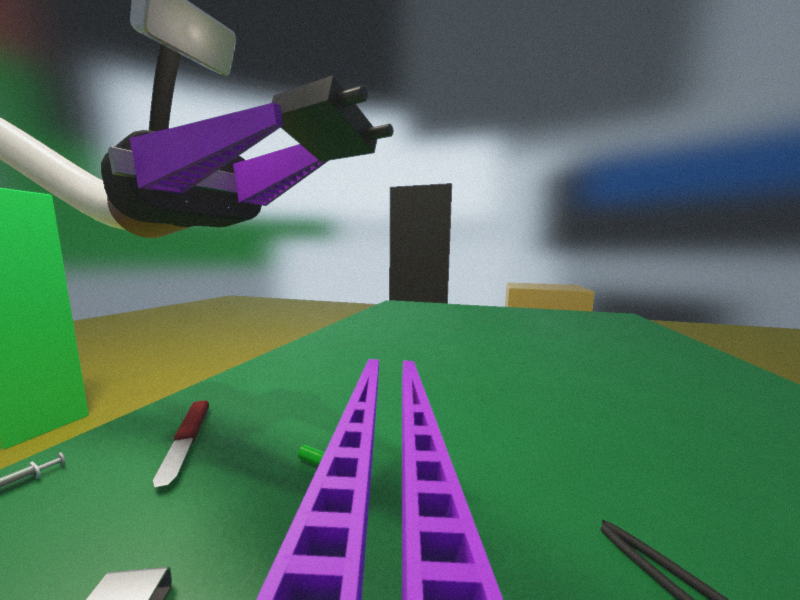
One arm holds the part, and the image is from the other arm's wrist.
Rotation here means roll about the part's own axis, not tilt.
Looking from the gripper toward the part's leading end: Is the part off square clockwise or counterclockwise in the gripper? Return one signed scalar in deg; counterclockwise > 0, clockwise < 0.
18

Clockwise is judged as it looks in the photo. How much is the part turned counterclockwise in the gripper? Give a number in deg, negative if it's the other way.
-18

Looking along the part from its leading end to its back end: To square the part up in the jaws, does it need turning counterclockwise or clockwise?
counterclockwise

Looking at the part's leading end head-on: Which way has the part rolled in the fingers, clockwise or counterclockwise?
clockwise
